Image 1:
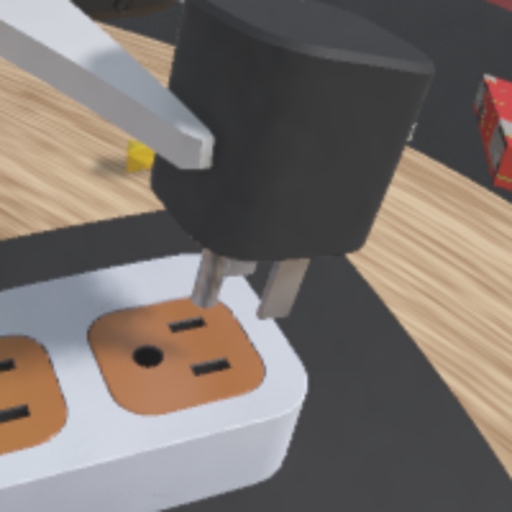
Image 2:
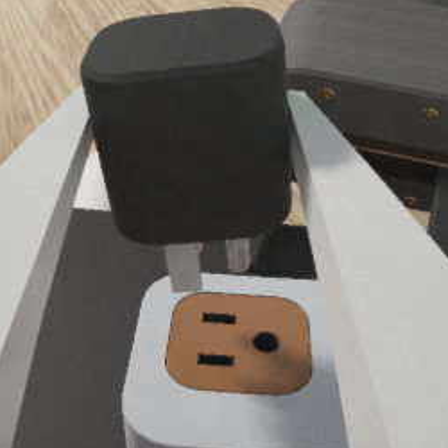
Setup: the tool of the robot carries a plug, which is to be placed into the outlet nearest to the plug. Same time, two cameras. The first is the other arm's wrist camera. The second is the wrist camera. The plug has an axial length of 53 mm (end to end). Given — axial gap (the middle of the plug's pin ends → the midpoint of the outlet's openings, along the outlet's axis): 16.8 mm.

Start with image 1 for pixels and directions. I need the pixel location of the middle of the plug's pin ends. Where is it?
(230, 298)
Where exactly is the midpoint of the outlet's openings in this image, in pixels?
(175, 350)
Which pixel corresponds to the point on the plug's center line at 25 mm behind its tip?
(267, 180)
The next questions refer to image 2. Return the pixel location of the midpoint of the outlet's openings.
(240, 340)
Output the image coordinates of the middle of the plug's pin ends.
(212, 268)
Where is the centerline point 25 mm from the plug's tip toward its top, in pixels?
(199, 173)
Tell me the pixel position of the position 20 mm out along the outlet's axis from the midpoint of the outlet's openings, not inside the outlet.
(247, 277)
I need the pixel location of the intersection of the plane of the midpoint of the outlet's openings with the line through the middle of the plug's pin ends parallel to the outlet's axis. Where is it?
(208, 320)
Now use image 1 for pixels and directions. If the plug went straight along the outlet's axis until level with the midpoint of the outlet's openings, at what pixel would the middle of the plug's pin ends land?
(220, 361)
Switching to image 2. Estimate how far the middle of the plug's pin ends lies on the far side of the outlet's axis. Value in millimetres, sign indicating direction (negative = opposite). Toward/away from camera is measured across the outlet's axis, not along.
5
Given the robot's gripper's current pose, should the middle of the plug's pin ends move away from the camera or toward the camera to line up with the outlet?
toward
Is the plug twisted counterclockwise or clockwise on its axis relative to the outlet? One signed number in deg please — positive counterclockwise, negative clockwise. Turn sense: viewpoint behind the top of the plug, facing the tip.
4
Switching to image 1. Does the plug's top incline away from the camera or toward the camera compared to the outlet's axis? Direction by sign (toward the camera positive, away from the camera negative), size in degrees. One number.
-4
